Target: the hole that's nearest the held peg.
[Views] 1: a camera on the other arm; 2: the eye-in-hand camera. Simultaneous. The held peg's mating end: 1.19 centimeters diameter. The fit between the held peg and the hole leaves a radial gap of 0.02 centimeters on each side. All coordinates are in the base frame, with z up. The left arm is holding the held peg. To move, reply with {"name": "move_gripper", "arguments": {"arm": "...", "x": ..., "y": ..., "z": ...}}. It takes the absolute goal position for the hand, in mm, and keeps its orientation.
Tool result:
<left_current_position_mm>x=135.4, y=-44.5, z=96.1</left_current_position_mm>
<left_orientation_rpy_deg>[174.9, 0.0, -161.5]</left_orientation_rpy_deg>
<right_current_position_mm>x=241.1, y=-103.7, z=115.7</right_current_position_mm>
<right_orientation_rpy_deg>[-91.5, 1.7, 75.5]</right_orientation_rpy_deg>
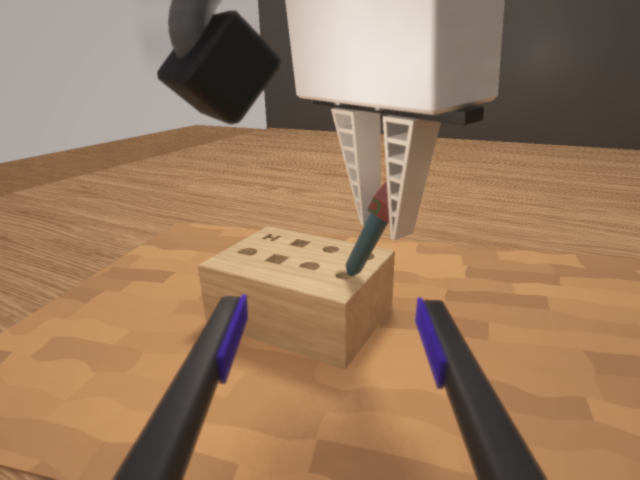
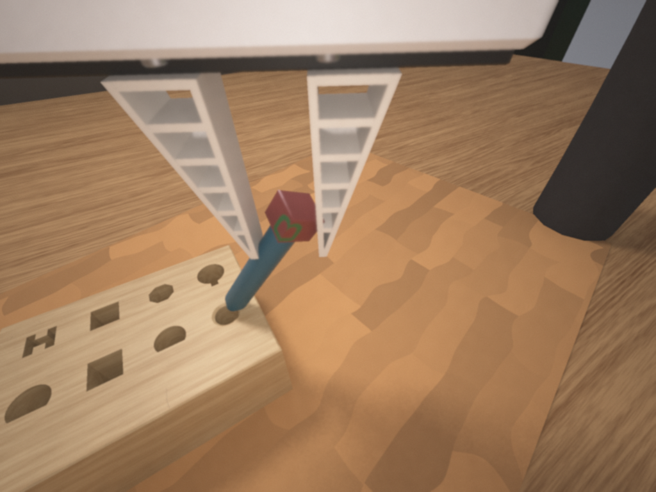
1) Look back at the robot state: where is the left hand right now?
x=135.4, y=-44.5, z=96.1

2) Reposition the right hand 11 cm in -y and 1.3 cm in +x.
{"name": "move_gripper", "arguments": {"arm": "right", "x": 254.1, "y": -213.7, "z": 115.7}}

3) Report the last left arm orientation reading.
[174.9, 0.0, -161.5]
